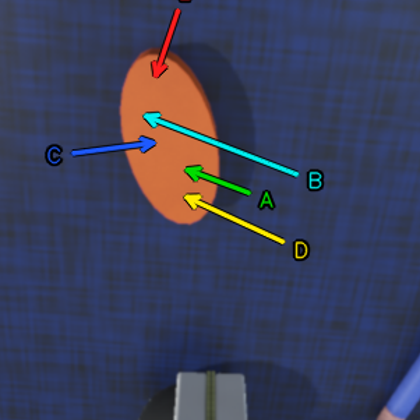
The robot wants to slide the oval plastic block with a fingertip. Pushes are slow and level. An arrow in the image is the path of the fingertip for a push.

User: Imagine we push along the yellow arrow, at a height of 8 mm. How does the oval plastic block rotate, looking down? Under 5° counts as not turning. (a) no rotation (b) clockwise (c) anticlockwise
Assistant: b

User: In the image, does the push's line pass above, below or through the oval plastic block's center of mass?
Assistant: Below it

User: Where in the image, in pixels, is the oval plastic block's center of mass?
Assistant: [171, 139]

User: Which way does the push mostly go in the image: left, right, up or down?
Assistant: left

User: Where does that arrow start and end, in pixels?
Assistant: From [282, 241] to [186, 197]
